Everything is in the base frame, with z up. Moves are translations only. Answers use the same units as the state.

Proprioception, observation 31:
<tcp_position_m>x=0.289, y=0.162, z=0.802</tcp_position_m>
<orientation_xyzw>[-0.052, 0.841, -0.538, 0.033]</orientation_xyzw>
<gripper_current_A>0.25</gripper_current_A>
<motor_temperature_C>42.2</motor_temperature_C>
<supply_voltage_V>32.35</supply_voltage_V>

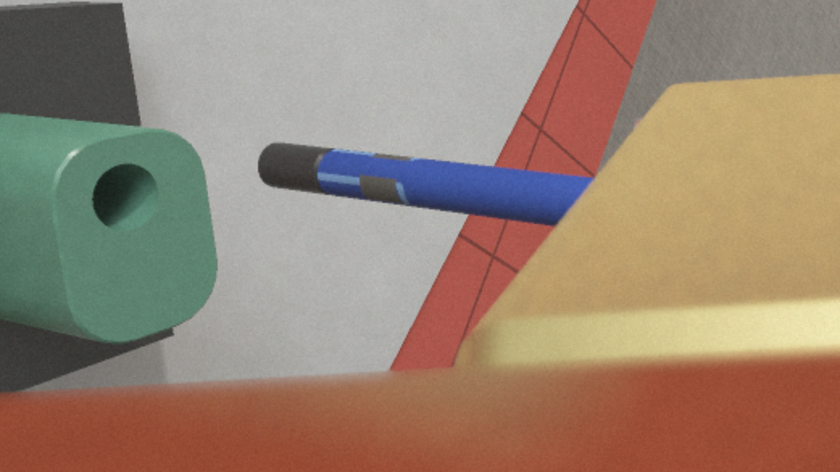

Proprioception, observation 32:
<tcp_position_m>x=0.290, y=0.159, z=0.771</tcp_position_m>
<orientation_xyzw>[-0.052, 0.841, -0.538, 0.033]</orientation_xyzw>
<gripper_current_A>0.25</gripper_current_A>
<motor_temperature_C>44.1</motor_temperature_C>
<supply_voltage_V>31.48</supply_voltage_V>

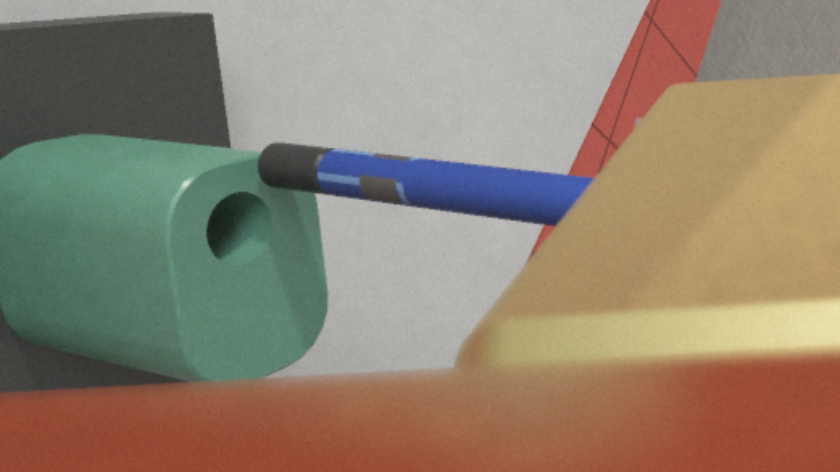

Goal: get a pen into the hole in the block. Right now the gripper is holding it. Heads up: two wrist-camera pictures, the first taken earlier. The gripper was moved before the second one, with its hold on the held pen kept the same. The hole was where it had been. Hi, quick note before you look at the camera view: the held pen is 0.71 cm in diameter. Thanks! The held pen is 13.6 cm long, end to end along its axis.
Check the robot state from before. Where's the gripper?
x=0.290, y=0.159, z=0.771
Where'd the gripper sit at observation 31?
x=0.289, y=0.162, z=0.802
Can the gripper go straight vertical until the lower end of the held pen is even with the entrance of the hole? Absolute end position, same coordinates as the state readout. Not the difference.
x=0.290, y=0.159, z=0.769
